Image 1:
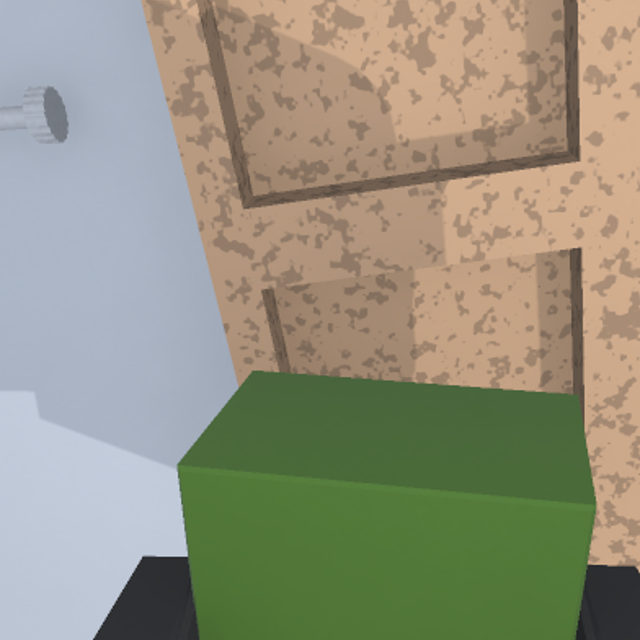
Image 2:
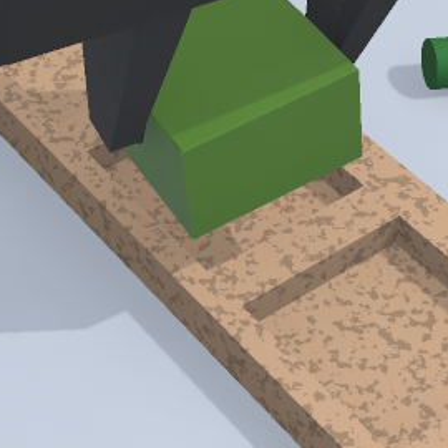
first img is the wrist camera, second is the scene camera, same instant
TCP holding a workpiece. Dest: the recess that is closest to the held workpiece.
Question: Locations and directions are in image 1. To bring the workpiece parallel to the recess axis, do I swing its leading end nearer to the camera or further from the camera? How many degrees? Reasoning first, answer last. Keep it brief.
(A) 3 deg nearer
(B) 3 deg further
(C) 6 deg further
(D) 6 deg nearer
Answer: Leading end at [406, 517]
20 mm back along its center line: [383, 615]
If it were straight, that would be at [408, 621]
The difference has a component of 5.9 px nearer to the camera
At about 6.71 px/mm, that's 5.9 / 6.71 = 0.9 mm
Its tail end leans asin(0.9 / 20) = 3° that way, so its leading end points further from the camera
Answer: A
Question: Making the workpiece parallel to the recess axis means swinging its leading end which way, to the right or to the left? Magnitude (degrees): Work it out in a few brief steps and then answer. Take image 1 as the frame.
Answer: Leading end at [406, 517]
20 mm back along its center line: [383, 615]
If it were straight, that would be at [408, 621]
The difference has a component of 24.9 px to the left
At about 8.86 px/mm, that's 24.9 / 8.86 = 2.8 mm
Its tail end leans asin(2.8 / 20) = 8° that way, so its leading end points to the right
Answer: Left, 8 deg
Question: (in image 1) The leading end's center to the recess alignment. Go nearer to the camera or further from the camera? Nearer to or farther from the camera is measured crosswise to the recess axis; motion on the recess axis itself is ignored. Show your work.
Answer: Image 1: leading end at [406, 517], recess at [435, 410]
Image 2: leading end at [229, 140], recess at [224, 168]
Let g be the gap along the axis, d the offset away from image 1's camera, and s the offset to the right in image 1
s ≈ -4.9 mm
In image 1 it looks 14.1 mm out along the axis: 0.47 g + 0.88 d + 0.04 s = 14.1
In image 2 it looks 6.0 mm out along the axis: 0.72 g - 0.54 d + 0.43 s = 6.0
Solving: g = 16.7 mm, d = 7.3 mm
Answer: Nearer
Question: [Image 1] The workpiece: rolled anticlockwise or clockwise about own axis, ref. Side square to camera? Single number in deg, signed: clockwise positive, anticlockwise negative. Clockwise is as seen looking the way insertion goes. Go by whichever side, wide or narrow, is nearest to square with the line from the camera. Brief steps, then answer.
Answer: Across its leading end, its midline runs from [266, 502] to [555, 532]
Square to the camera, that would run from [266, 482] to [550, 552]
So it's rolled about 10° anticlockwise
Answer: -10
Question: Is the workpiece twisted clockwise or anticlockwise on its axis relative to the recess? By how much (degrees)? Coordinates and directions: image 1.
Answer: Clockwise, 8 deg
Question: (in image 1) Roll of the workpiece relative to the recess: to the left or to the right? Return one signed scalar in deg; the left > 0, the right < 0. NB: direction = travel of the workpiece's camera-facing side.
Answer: -8
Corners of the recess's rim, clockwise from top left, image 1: [260, 289], [581, 247], [586, 514], [317, 541]
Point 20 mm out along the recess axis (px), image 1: [442, 483]
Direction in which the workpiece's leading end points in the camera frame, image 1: [0.17, -0.43, 0.89]
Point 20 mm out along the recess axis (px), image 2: [229, 101]
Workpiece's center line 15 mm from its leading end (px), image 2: [223, 89]
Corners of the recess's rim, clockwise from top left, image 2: [86, 151], [238, 78], [364, 185], [207, 272]
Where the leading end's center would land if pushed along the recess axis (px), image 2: [224, 196]
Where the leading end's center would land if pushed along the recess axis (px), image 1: [405, 453]
